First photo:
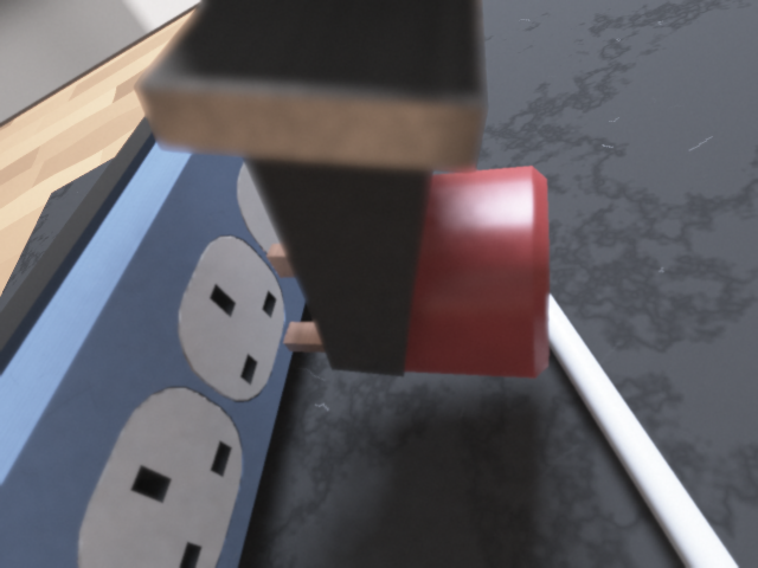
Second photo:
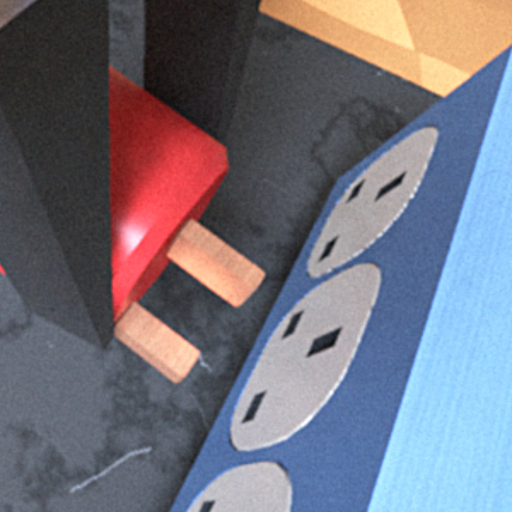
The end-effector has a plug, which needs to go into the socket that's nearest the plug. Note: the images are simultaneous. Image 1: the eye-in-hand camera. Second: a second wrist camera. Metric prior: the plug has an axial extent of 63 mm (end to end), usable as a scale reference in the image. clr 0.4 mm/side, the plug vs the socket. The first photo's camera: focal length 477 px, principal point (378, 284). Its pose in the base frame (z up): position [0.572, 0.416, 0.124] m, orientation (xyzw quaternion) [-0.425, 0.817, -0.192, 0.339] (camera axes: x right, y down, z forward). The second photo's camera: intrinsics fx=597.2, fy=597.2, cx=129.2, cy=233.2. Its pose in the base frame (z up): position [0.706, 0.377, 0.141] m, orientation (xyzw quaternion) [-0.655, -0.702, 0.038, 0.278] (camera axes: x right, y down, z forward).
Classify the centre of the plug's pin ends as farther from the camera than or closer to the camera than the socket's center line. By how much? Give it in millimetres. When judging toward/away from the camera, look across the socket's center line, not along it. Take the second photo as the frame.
closer, 7 mm
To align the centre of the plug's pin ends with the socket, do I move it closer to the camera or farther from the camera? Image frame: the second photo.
farther
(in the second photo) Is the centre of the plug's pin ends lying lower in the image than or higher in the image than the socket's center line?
lower
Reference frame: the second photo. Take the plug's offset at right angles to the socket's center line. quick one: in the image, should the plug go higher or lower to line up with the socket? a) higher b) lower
a
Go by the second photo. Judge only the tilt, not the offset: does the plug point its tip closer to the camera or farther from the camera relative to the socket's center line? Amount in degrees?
closer, 9°
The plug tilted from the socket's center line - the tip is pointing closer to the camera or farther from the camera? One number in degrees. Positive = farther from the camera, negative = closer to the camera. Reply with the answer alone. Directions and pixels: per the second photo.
-9
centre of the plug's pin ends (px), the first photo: (286, 280)
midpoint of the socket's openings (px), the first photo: (240, 316)
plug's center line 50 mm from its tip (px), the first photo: (485, 276)
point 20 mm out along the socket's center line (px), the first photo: (303, 305)
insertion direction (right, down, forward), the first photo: [-0.91, 0.16, 0.37]
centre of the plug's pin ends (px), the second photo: (235, 308)
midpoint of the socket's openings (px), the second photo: (300, 352)
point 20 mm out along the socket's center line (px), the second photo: (220, 291)
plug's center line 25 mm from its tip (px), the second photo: (129, 228)
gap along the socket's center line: 17 mm
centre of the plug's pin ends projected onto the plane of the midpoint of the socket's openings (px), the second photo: (309, 364)
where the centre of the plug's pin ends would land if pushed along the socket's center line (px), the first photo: (232, 290)
